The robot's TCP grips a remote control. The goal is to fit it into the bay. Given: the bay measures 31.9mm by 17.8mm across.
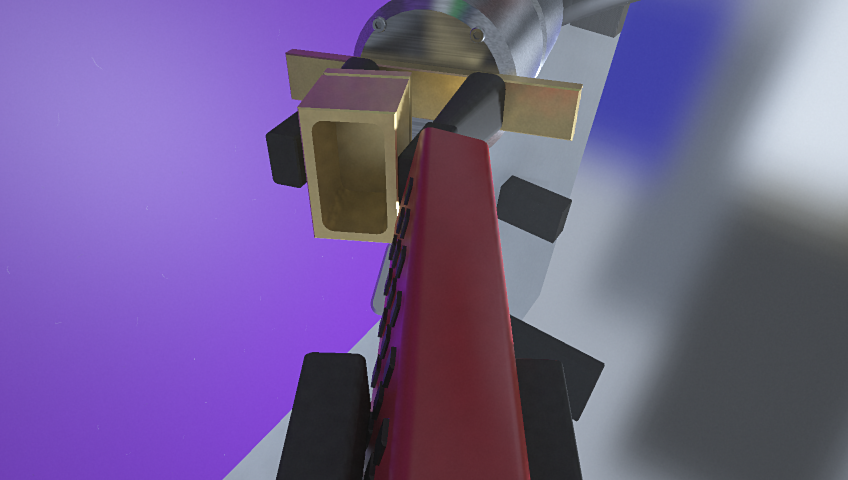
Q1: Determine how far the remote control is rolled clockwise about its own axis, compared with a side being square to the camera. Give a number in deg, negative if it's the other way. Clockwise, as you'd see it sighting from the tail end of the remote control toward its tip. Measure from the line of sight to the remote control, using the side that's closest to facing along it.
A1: 14

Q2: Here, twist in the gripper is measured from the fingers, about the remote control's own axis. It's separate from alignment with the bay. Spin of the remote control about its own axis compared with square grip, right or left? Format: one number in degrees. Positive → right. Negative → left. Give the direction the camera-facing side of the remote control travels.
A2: 14

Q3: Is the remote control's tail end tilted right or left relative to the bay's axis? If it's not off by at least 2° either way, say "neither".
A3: Right

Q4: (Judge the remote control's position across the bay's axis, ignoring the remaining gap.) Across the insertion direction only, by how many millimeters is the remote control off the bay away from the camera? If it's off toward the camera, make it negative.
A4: -7 mm

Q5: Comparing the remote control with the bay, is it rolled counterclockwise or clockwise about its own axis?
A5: Clockwise
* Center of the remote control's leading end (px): (439,189)
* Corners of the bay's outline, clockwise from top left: (310,120), (383,124), (387,235), (323,230)
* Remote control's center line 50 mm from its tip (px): (435,338)
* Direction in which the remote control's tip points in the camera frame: [0.04, -0.59, 0.81]
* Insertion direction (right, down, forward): [0.11, -0.58, 0.81]
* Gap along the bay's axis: 3 mm
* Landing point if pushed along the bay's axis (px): (440,183)
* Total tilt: 4°
